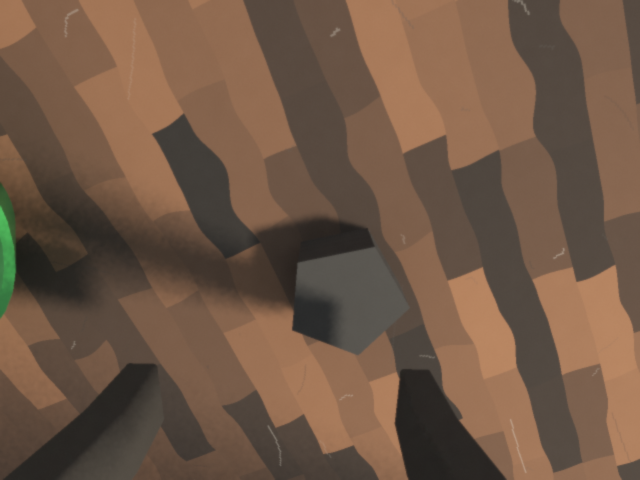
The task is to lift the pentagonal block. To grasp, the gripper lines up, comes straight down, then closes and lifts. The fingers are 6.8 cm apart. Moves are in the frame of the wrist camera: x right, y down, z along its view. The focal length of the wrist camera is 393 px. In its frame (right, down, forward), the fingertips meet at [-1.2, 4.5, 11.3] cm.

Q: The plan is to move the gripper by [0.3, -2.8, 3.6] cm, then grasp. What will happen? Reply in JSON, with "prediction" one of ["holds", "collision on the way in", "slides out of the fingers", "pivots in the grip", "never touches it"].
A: {"prediction": "collision on the way in"}

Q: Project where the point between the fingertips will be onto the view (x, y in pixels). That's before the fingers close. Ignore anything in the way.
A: [297, 285]

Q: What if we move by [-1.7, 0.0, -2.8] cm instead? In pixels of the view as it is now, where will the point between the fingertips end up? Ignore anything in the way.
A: [187, 447]

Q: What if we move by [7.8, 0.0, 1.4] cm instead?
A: [523, 378]

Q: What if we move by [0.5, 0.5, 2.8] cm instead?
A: [300, 378]

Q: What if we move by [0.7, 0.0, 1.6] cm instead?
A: [305, 376]

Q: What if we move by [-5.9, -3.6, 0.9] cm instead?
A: [91, 267]

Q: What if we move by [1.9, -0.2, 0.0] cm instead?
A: [346, 387]

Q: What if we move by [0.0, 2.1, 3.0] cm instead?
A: [287, 420]

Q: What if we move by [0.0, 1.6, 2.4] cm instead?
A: [286, 415]
